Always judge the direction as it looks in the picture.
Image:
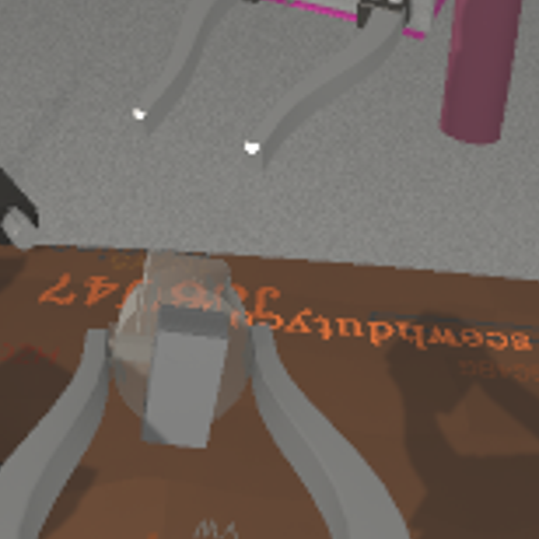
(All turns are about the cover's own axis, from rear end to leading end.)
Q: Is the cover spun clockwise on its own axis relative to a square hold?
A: yes
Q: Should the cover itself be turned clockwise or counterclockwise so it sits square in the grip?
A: counterclockwise
